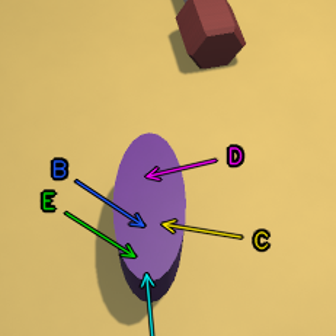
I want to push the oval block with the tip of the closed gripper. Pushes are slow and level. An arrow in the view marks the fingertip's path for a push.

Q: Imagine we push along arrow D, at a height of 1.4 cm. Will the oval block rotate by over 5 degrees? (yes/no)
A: yes
